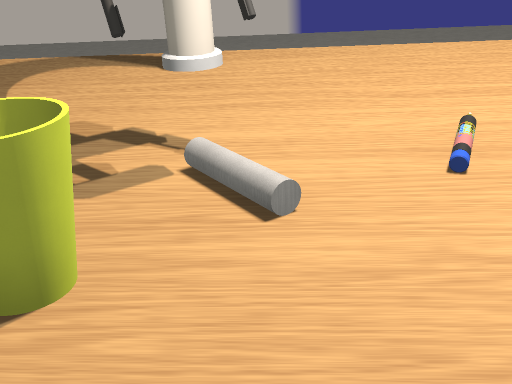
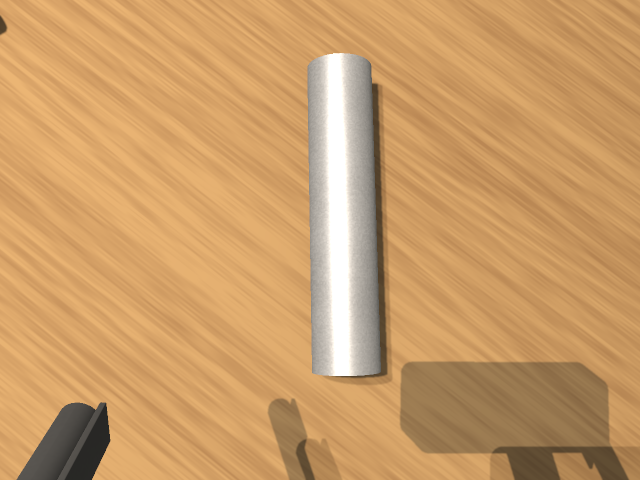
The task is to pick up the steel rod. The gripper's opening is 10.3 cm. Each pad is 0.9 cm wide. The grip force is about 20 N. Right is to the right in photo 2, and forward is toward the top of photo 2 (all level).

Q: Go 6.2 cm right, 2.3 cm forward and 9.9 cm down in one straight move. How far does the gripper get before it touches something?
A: About 10.5 cm
